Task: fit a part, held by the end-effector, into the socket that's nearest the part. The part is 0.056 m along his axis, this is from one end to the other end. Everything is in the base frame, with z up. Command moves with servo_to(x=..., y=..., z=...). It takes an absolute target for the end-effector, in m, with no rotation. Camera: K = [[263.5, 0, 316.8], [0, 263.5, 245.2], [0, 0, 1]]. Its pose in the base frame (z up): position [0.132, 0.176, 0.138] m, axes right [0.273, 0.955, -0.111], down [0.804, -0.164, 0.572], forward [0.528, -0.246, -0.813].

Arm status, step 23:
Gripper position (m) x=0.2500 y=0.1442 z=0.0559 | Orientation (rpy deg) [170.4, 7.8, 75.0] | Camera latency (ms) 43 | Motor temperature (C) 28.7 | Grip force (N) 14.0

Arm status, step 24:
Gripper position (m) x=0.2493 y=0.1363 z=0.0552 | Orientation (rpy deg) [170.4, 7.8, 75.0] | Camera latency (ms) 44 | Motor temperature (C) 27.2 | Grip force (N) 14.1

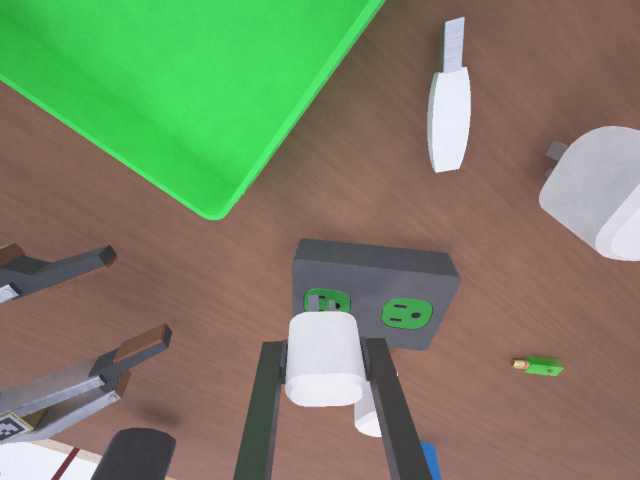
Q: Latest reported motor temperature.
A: 27.2 C
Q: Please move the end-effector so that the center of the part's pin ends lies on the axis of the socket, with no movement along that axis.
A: servo_to(x=0.2544, y=0.1380, z=0.0552)
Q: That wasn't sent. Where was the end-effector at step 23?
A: x=0.2500 y=0.1442 z=0.0559
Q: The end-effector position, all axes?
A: x=0.2493 y=0.1363 z=0.0552
